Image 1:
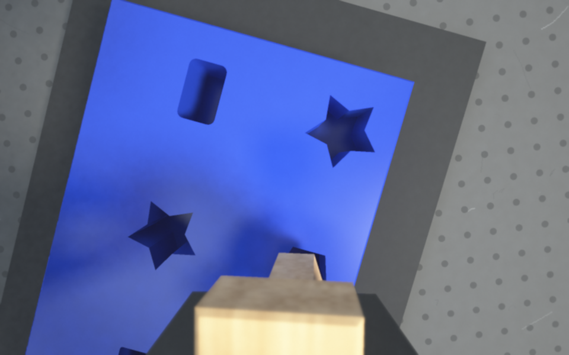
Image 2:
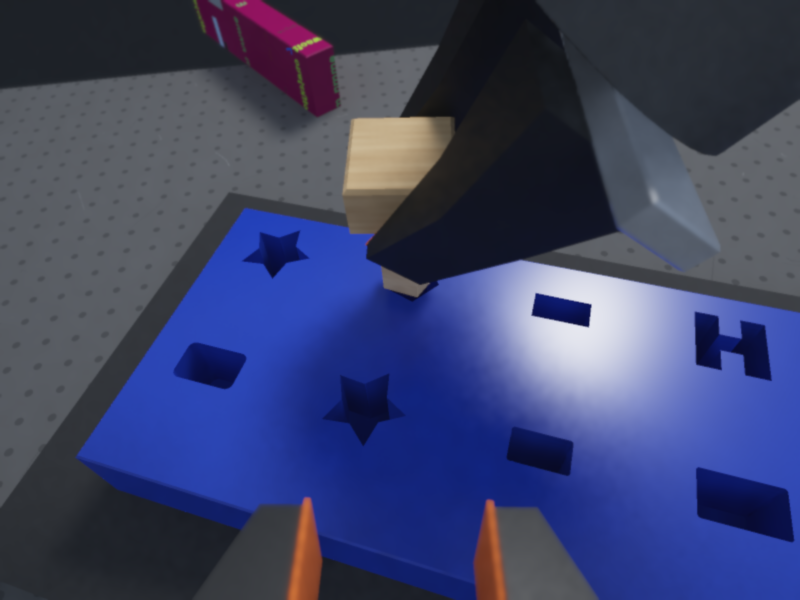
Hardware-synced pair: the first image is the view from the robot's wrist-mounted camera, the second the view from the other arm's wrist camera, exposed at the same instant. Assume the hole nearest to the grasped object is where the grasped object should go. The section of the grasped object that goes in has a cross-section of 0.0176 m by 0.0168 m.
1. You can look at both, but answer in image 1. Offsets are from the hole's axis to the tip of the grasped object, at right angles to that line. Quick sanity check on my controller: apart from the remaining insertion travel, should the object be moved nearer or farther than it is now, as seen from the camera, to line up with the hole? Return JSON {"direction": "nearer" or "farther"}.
{"direction": "farther"}

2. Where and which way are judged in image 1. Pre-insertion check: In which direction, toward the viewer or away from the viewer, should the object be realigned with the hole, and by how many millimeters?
Away from the viewer, 1 mm

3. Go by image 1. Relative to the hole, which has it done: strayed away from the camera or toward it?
toward

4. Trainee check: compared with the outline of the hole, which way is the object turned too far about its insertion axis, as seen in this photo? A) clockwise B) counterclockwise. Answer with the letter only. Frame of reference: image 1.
B

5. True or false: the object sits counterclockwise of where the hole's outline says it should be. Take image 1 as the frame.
True.

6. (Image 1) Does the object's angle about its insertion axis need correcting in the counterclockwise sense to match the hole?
No.

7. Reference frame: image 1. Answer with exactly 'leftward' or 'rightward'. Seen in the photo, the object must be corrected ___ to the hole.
rightward

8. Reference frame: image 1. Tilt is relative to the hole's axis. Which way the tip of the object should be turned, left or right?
It should be turned to the left.

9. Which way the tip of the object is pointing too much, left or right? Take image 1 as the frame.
It points too much to the right.
